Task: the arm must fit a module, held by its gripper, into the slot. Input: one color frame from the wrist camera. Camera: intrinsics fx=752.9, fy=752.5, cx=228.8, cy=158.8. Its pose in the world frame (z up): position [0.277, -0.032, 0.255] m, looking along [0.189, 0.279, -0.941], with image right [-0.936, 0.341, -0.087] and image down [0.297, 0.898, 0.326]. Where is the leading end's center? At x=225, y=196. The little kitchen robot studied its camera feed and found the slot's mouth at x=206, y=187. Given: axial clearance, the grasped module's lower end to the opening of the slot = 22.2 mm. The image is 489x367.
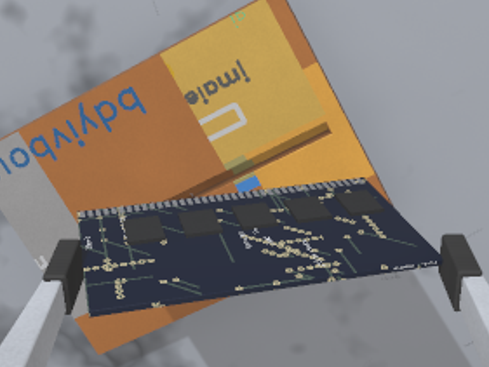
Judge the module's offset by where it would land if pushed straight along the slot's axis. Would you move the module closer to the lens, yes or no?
No

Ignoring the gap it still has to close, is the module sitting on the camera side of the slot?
Yes

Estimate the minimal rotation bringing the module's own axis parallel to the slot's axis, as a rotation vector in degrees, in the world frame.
[9, 16, 0]

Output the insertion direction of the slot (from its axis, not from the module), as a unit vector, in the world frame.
[0.00, 0.00, -1.00]

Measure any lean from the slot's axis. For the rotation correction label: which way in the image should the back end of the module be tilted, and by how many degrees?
Left, 19°

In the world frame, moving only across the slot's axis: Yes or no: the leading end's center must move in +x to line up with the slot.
yes

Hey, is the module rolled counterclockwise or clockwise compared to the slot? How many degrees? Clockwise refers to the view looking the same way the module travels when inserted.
clockwise, 27°

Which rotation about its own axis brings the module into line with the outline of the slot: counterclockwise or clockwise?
counterclockwise

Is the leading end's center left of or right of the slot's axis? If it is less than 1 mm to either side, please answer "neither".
right

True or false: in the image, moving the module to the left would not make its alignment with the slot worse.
True

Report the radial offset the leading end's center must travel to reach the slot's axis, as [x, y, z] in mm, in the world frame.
[9.7, 3.3, 0.0]

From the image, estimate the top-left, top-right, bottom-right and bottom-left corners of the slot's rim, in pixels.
x=90, y=237, x=325, y=122, x=331, y=134, x=97, y=247

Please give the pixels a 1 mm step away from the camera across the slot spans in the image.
3.1

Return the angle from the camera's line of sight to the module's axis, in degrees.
28°

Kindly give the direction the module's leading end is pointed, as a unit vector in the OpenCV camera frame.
[-0.23, -0.37, 0.90]

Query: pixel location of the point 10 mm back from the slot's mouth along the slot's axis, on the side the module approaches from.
x=202, y=200

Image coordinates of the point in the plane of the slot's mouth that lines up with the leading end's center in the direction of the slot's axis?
x=232, y=168

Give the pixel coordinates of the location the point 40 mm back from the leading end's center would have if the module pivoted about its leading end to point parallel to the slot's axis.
x=209, y=263

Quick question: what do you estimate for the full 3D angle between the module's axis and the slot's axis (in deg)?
19°
